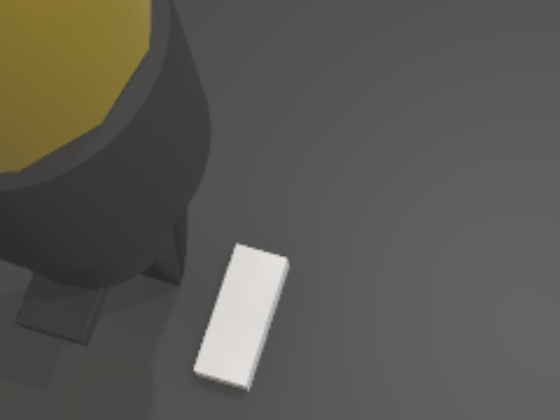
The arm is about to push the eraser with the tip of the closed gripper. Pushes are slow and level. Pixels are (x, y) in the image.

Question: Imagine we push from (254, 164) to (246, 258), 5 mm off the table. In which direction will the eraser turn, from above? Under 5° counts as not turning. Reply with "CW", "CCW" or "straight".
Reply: straight
